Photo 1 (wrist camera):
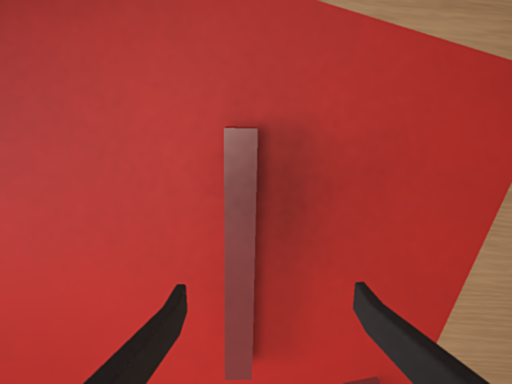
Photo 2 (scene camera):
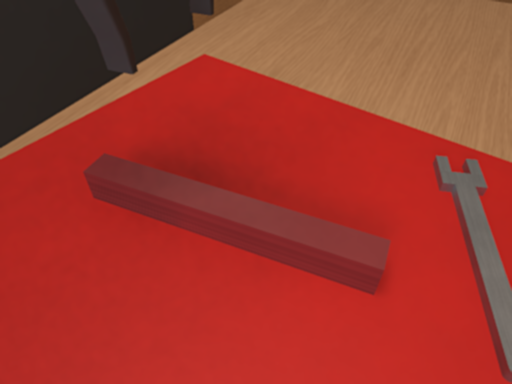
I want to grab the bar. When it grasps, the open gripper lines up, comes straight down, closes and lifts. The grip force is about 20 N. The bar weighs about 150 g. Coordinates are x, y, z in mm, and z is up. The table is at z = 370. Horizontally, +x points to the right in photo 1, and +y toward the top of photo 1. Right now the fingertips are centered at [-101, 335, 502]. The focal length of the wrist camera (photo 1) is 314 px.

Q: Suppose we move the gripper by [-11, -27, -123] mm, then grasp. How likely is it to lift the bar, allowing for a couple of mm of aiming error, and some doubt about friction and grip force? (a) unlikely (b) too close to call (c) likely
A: c

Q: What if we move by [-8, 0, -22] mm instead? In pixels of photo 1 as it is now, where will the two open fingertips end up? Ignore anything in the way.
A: [180, 275] and [327, 273]

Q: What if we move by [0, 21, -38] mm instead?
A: [197, 228] and [335, 227]

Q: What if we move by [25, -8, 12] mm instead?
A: [238, 328] and [415, 325]

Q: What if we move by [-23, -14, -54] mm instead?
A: [169, 270] and [291, 269]
